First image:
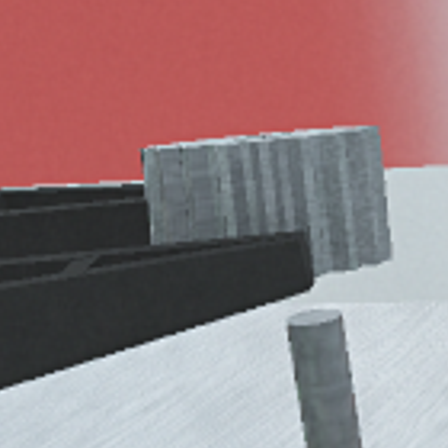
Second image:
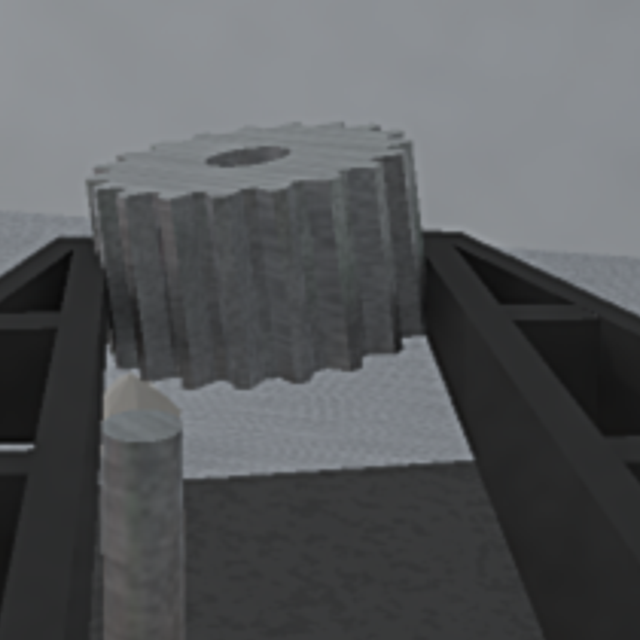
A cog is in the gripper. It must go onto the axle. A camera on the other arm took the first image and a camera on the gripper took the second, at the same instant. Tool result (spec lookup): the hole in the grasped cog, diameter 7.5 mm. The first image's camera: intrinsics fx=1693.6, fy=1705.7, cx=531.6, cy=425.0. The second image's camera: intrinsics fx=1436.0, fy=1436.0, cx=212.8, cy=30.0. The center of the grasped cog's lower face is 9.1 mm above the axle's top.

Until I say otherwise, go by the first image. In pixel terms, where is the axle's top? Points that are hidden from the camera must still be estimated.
x=313, y=316
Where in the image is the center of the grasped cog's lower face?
x=276, y=268
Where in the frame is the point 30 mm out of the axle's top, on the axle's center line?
x=276, y=76
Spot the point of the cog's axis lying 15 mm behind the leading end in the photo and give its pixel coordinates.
x=261, y=140
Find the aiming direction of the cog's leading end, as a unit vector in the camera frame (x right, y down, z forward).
[0.09, 0.97, 0.21]
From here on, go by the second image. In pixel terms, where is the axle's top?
x=142, y=425
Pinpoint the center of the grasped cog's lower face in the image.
x=269, y=329
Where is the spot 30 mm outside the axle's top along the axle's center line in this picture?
x=138, y=89
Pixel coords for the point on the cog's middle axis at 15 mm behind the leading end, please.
x=248, y=160
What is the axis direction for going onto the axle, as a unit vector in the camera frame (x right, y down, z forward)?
[0.00, 0.99, 0.13]
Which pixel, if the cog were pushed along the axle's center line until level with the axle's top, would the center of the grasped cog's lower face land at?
x=269, y=430
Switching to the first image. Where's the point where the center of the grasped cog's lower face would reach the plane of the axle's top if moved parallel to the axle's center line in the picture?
x=288, y=342
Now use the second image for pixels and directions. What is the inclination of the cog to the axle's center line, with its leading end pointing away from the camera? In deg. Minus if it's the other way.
-1
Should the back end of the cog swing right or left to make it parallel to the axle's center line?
Right
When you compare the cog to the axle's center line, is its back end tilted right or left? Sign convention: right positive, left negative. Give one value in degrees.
-7
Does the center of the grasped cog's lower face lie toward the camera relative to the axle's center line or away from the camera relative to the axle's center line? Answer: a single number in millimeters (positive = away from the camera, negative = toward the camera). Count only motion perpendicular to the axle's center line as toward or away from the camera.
-1.3
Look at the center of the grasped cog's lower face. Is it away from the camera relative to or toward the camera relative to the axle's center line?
Toward
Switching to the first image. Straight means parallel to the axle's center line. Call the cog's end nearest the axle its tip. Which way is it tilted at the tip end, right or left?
left
